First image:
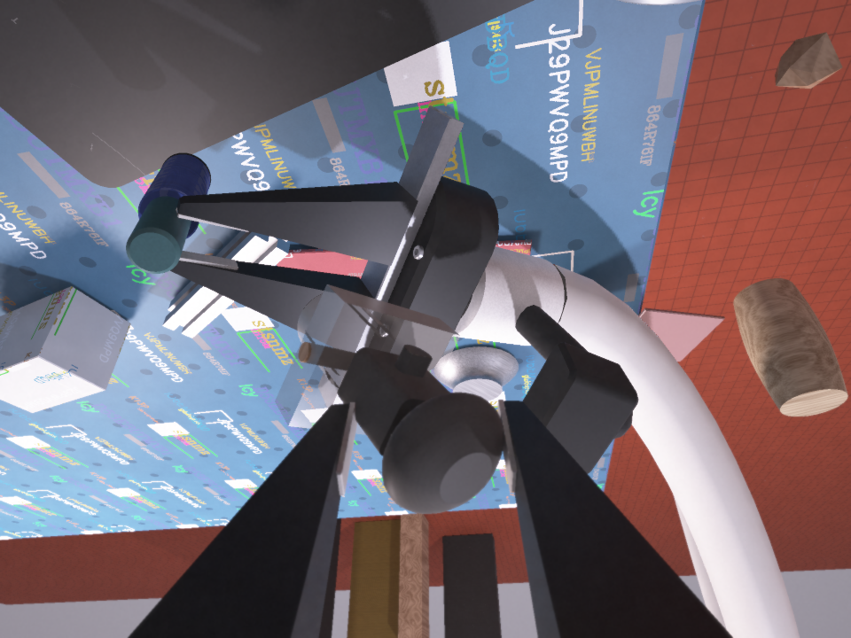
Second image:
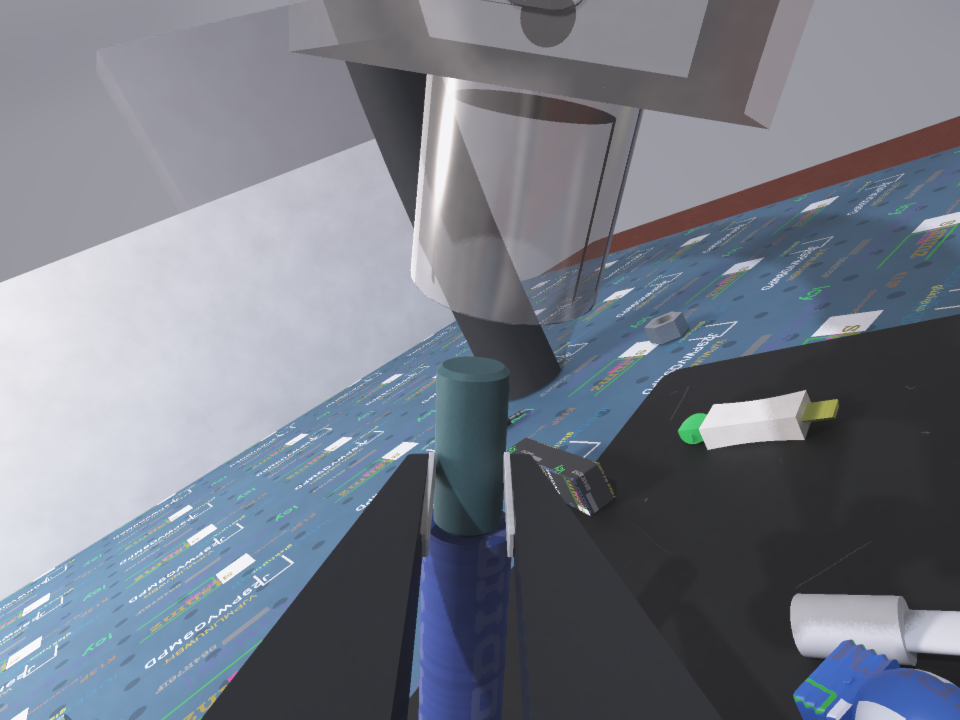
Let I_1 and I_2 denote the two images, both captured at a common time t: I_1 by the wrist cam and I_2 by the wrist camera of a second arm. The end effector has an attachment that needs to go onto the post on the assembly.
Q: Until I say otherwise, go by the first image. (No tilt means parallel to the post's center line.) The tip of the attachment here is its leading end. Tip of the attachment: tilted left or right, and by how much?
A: Left by 15.0°

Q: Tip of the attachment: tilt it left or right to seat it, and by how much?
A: Right by 15.0°

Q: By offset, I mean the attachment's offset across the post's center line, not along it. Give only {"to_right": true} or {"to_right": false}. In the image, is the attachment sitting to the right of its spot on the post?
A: {"to_right": true}

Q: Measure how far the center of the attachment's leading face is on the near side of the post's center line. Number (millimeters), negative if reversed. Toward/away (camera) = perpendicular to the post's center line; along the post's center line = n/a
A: -6.9

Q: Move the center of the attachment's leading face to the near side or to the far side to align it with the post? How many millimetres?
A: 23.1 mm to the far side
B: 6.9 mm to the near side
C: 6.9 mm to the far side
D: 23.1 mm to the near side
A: B
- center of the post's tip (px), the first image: (152, 252)
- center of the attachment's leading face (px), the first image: (330, 322)
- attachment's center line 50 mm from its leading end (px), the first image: (419, 424)
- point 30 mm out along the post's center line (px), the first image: (132, 298)
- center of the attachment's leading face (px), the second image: (503, 283)
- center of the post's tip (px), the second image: (473, 365)
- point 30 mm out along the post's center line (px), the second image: (479, 201)
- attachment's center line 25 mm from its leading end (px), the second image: (548, 11)
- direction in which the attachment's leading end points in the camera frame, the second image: [-0.13, 0.86, 0.50]
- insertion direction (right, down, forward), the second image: [-0.04, 0.96, 0.28]
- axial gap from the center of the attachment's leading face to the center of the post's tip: 23.4 mm
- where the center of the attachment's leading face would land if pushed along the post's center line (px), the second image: (493, 486)
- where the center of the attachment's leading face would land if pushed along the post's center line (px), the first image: (322, 287)
